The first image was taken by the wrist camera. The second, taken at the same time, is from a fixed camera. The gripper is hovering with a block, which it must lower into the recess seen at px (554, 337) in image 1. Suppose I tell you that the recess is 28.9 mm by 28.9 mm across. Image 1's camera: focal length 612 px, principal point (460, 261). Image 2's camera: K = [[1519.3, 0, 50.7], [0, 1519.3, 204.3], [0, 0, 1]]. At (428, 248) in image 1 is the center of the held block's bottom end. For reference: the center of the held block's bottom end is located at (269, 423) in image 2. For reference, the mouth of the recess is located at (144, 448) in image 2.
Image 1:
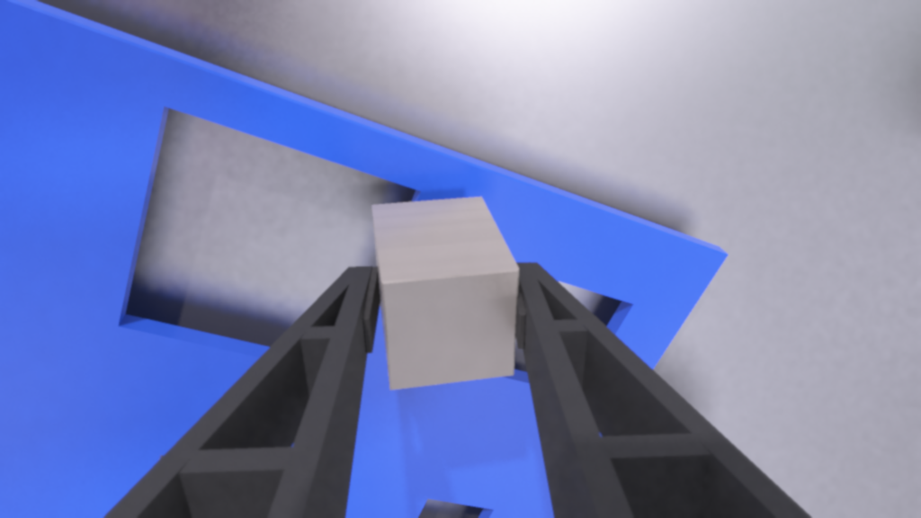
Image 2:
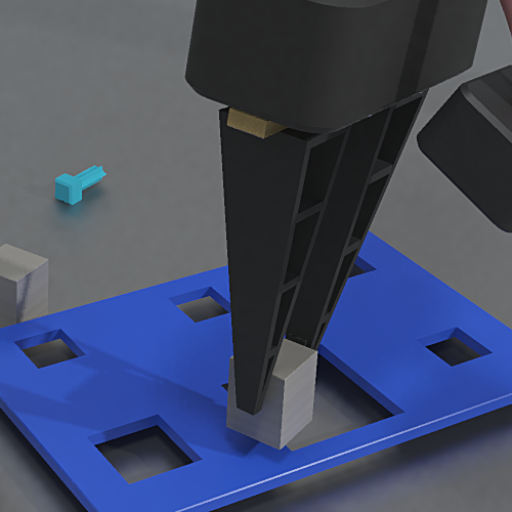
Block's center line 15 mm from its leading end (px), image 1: (439, 288)
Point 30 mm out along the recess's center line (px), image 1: (598, 425)
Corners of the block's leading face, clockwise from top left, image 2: (226, 427), (259, 398), (312, 420), (279, 450)
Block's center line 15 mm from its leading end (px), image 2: (271, 387)
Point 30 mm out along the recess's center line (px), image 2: (147, 375)
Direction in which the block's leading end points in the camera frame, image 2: [0.02, 0.88, 0.48]
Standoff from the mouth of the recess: 7 mm
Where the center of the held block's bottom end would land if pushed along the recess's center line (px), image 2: (267, 441)
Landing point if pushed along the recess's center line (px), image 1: (425, 233)

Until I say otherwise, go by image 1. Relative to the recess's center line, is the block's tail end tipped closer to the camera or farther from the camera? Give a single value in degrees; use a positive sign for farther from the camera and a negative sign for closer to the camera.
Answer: 1

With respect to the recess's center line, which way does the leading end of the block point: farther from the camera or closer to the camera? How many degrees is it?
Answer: 1° closer

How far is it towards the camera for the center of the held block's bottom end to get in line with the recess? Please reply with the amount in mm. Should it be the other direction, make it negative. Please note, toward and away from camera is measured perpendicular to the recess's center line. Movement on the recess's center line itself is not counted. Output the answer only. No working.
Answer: -39

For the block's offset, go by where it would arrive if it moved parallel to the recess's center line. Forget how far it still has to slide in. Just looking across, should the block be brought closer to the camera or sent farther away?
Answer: farther away

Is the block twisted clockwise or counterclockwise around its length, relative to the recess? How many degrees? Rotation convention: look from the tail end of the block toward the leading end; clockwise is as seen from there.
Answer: 23° counterclockwise

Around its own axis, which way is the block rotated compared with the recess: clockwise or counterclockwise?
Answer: Counterclockwise

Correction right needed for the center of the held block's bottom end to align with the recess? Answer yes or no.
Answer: Yes

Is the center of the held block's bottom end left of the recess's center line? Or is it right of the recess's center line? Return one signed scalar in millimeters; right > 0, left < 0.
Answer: -18

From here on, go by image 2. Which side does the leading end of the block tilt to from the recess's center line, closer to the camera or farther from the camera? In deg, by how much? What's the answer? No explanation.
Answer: 0°

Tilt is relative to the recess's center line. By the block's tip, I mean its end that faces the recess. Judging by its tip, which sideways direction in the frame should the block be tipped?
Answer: Left
